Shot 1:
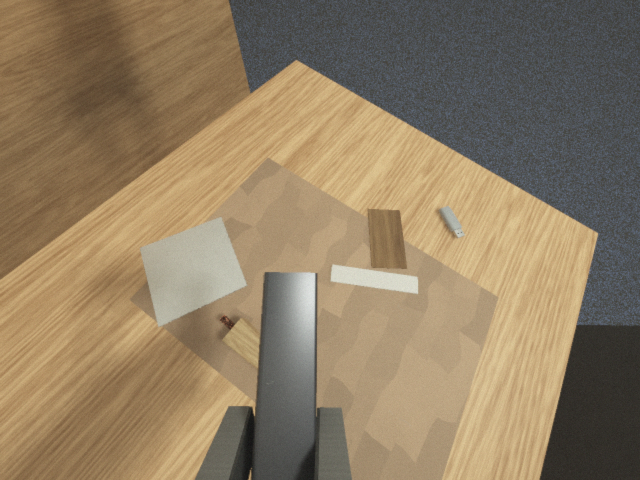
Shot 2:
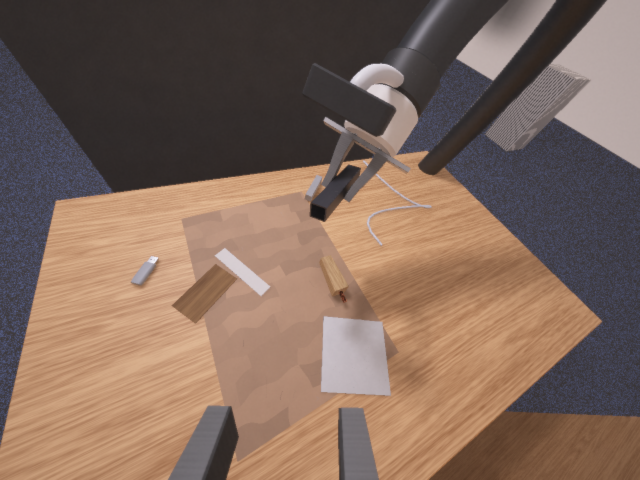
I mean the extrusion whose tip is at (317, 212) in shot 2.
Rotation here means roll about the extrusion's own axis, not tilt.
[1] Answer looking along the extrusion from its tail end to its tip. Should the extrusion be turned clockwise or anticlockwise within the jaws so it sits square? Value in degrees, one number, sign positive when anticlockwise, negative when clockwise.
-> 17
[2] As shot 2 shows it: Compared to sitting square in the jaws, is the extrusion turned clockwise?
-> no
